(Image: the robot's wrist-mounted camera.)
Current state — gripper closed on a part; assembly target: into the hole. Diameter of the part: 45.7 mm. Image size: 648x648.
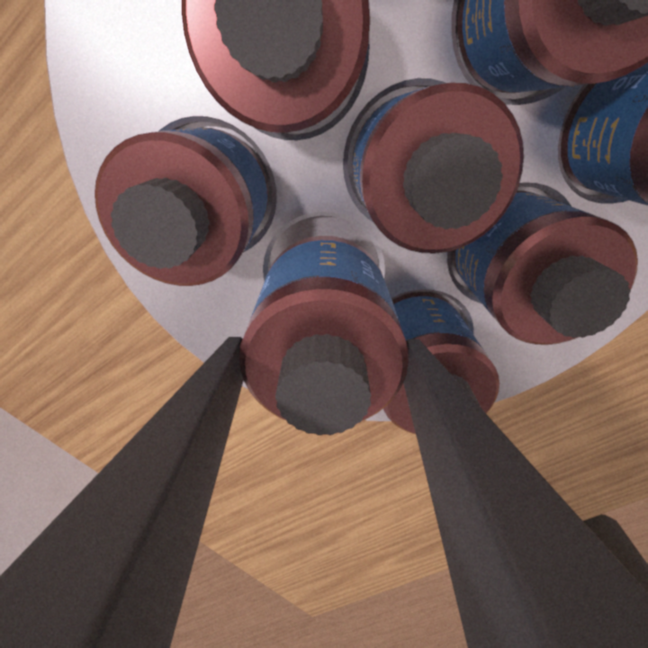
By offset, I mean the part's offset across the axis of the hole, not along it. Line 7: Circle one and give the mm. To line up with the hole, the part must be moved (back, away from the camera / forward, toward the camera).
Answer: Back, away from the camera, 1.3 mm
